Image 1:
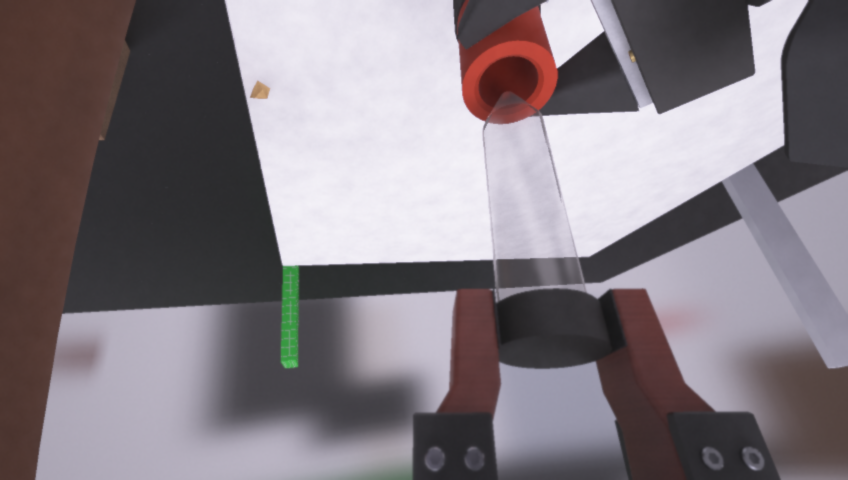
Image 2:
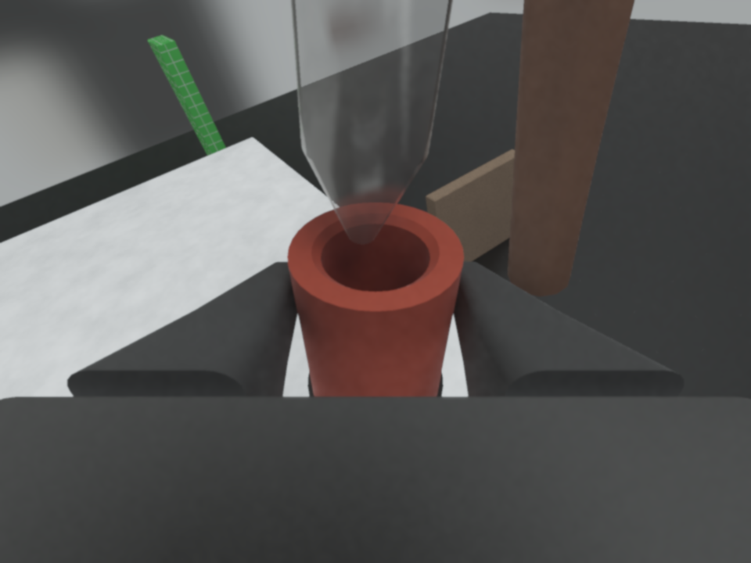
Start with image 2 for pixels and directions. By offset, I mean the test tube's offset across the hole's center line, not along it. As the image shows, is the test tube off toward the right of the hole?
No
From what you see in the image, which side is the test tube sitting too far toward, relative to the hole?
The left
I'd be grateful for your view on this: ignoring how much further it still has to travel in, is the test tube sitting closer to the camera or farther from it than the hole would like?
farther
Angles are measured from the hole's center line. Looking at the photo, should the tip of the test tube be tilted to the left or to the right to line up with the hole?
To the right.
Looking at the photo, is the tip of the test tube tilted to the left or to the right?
To the left.
